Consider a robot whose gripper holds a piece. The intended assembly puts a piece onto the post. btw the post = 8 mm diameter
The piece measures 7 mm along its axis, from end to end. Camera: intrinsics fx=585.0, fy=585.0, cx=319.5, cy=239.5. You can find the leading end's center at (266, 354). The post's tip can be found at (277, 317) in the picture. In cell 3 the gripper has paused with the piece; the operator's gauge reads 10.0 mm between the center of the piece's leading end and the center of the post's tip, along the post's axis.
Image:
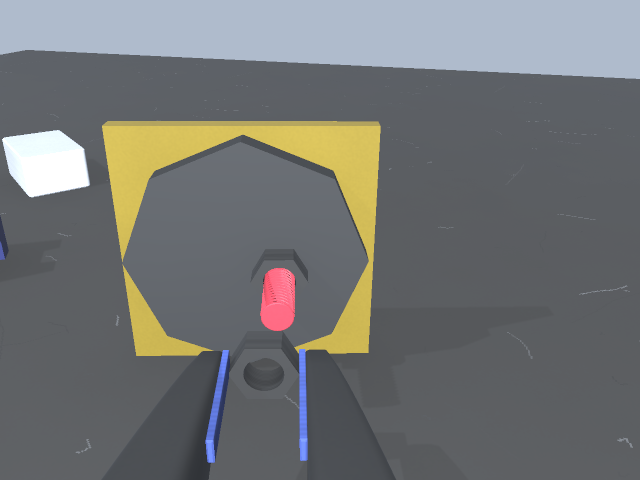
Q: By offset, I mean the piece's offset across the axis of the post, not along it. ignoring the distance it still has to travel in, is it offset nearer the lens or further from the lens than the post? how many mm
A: further from the lens, 3.3 mm
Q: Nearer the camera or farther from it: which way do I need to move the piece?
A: Nearer the camera.
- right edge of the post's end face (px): (294, 318)
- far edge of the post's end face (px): (276, 331)
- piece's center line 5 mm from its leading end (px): (264, 369)
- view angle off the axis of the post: 33 deg
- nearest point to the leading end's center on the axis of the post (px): (276, 342)
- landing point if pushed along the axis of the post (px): (268, 329)
